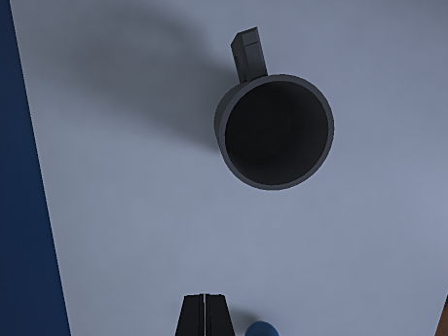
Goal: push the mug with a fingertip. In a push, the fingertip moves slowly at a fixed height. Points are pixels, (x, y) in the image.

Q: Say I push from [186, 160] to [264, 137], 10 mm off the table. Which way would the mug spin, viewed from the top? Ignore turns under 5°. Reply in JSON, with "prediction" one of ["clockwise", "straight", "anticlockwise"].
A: {"prediction": "anticlockwise"}
